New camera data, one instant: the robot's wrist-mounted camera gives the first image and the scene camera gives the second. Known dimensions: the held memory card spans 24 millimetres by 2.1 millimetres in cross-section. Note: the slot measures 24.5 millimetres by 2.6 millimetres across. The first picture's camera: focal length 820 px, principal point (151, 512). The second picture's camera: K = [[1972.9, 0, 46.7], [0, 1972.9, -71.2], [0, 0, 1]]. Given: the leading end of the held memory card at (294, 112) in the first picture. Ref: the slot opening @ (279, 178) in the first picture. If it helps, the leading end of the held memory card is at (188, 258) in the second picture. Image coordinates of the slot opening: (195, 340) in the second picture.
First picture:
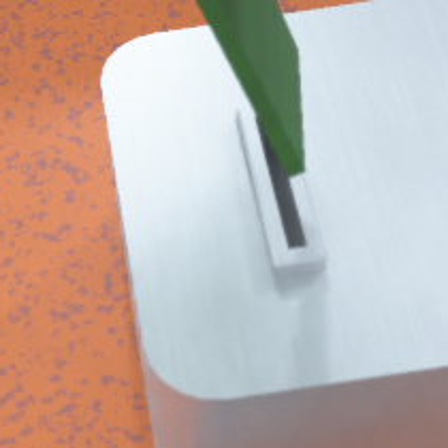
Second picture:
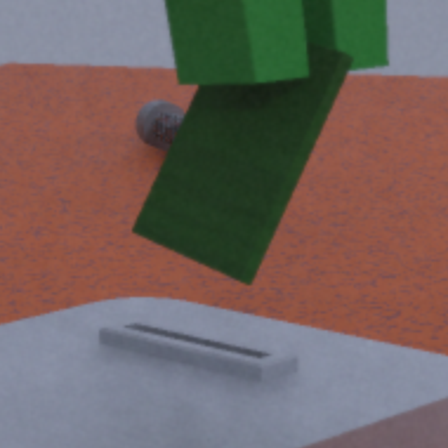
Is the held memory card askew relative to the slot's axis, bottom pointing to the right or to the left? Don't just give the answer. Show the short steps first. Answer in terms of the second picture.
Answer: Bottom at (188, 258)
20 mm back along its center line: (252, 119)
If it were straight, that would be at (185, 106)
The difference has a component of 66.7 px to the right
At about 7.64 px/mm, that's 66.7 / 7.64 = 8.7 mm
Its back end leans asin(8.7 / 20) = 26° that way, so its bottom points to the left
Answer: Left

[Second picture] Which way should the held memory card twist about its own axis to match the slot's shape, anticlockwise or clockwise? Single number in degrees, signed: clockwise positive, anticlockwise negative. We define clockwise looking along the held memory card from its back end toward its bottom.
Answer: -9

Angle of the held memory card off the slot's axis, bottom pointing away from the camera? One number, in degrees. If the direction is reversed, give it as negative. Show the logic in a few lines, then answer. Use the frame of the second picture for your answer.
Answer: If it were straight, the held memory card would be seen about 78° from end-on
It's seen about 91° from end-on
Its back end leans 91 - 78 = 13° further from the camera, so its bottom points nearer to the camera
Answer: -13

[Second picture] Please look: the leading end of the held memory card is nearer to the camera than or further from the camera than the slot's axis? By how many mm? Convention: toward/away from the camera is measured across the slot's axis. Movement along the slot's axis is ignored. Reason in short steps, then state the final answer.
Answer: The second picture: bottom at (188, 258), slot at (195, 340)
The first picture: bottom at (294, 112), slot at (279, 178)
Let g be the gap along the axis, d the offset away from the second picture's camera, and s the offset to the right in the second picture
s ≈ -0.7 mm
In the second picture it looks 10.5 mm out along the axis: 0.97 g + 0.24 d = 10.5
In the first picture it looks 7.9 mm out along the axis: 0.7 g - 0.61 d + 0.36 s = 7.9
Solving: g = 11.0 mm, d = -0.7 mm
Answer: Nearer, 0.7 mm
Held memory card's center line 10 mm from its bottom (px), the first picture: (262, 44)
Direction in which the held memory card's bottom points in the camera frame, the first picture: [0.51, 0.43, 0.74]
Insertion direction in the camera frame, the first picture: [0.06, 0.38, 0.92]
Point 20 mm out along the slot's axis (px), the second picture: (192, 188)
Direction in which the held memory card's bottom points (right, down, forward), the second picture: [-0.43, 0.89, -0.13]
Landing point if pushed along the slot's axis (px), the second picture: (190, 341)
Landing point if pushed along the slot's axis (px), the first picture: (286, 177)

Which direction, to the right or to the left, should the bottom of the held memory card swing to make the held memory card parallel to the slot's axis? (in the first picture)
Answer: Left

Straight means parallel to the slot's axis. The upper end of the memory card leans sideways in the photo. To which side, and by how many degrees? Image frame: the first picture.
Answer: Left, 29°
